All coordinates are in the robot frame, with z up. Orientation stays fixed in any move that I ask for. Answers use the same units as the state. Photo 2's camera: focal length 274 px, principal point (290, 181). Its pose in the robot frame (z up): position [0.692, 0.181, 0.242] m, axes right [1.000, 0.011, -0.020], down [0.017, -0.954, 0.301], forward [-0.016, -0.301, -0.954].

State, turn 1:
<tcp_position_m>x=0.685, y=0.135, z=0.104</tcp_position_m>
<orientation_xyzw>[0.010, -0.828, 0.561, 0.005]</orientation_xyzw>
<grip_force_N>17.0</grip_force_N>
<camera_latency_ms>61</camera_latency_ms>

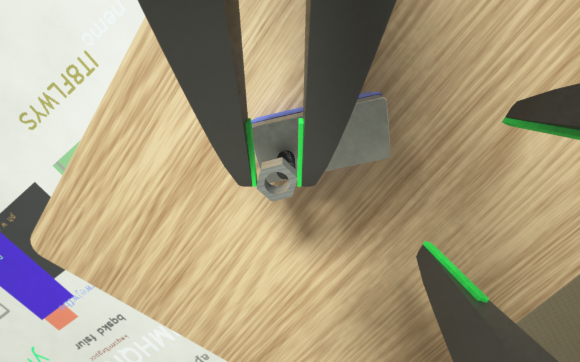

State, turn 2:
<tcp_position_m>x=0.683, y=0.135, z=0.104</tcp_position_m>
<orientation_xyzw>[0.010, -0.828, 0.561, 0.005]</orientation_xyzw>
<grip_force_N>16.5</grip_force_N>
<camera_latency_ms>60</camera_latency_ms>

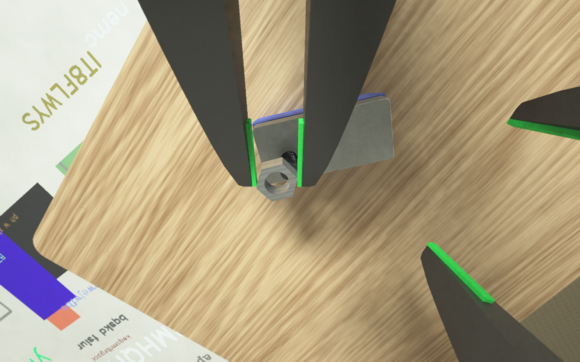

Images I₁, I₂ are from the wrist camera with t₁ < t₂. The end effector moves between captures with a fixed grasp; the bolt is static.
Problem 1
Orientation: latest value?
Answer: [0.010, -0.828, 0.561, 0.005]
